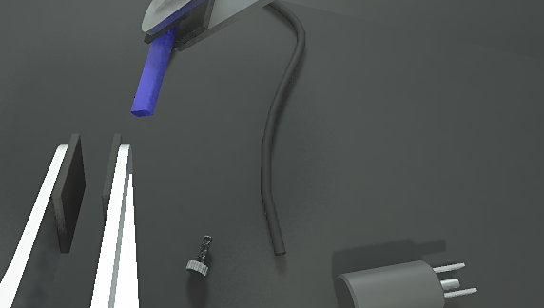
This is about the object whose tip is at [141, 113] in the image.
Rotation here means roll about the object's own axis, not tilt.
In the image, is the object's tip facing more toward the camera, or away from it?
toward
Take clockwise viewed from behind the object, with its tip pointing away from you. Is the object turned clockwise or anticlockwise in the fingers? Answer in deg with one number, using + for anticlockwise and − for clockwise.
18.1
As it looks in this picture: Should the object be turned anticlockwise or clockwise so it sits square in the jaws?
anticlockwise
